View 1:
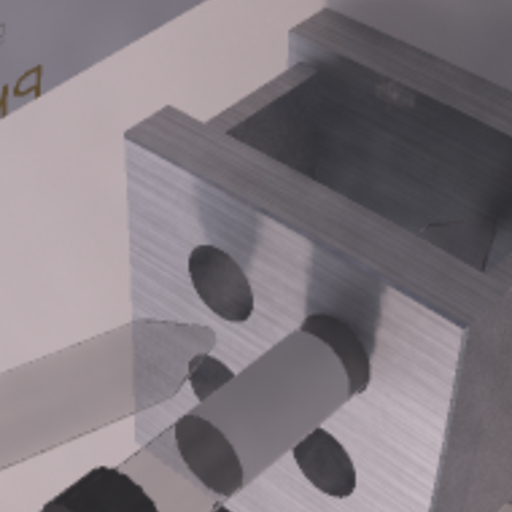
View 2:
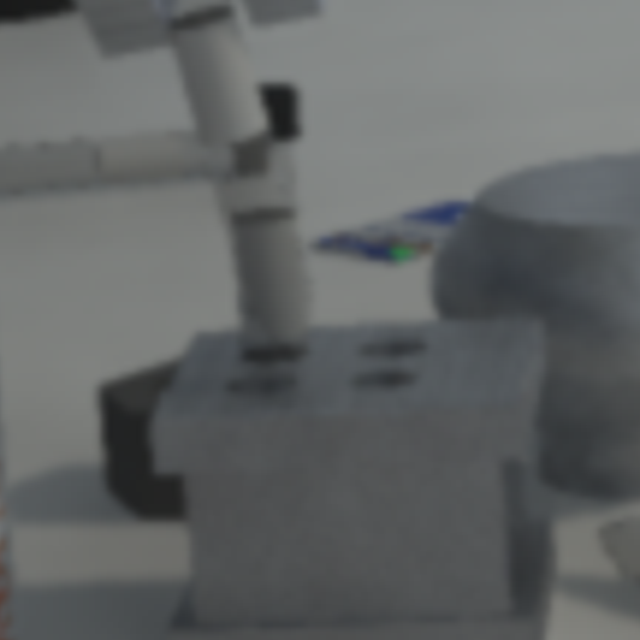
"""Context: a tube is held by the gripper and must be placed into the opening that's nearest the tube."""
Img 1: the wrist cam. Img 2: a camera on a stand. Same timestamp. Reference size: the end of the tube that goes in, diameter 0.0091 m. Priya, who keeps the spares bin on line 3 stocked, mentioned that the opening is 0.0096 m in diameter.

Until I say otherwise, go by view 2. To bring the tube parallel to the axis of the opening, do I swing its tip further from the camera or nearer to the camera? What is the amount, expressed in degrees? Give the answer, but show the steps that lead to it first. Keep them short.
If it were straight, the tube would be seen about 76° from end-on
It's seen about 71° from end-on
Its rear end leans 76 - 71 = 5° nearer to the camera, so its tip points further from the camera
Answer: Nearer, 5°

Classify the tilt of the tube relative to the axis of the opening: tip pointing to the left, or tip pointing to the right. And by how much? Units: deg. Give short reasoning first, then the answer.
Tip at (296, 357)
30 mm back along its center line: (238, 149)
If it were straight, that would be at (280, 137)
The difference has a component of 42.8 px to the left
At about 7.59 px/mm, that's 42.8 / 7.59 = 5.6 mm
Its rear end leans asin(5.6 / 30) = 11° that way, so its tip points to the right
Answer: Right, 11°
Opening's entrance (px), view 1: (220, 283)
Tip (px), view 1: (209, 336)
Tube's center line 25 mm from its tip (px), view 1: (26, 411)
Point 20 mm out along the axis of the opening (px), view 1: (90, 377)
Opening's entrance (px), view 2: (261, 384)
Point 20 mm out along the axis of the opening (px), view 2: (251, 239)
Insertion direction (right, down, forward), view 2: [0.06, 0.98, 0.20]
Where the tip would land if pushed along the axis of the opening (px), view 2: (297, 380)
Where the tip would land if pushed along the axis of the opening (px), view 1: (228, 321)

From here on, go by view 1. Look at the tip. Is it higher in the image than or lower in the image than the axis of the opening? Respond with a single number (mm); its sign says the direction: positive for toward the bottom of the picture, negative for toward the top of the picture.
3.9

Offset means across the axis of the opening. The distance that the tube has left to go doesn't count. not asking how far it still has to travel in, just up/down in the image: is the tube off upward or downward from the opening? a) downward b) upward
a
